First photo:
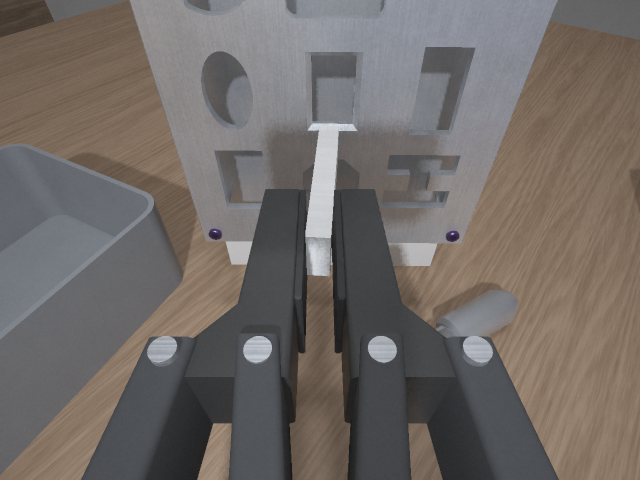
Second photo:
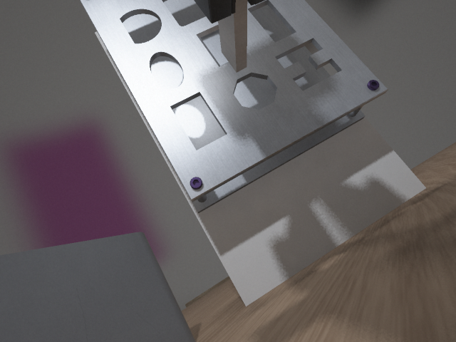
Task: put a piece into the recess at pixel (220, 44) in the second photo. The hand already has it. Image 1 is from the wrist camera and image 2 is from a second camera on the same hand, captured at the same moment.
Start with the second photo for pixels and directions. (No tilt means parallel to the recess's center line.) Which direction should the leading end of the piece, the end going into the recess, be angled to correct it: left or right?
left

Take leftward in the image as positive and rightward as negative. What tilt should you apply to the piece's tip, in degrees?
3°

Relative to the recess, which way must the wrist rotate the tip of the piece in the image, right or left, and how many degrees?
Left, 3 degrees

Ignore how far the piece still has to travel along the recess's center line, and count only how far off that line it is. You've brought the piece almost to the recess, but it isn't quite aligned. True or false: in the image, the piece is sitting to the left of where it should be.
False

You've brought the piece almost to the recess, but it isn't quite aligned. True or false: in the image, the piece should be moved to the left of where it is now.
True

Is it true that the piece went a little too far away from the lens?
No

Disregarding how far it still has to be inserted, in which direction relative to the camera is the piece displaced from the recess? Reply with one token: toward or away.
toward

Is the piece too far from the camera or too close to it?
Too close to the camera, by 13.7 mm.

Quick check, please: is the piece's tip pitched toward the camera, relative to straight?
No

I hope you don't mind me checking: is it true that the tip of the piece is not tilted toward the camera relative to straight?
Yes

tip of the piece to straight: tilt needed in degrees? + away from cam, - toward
-2°
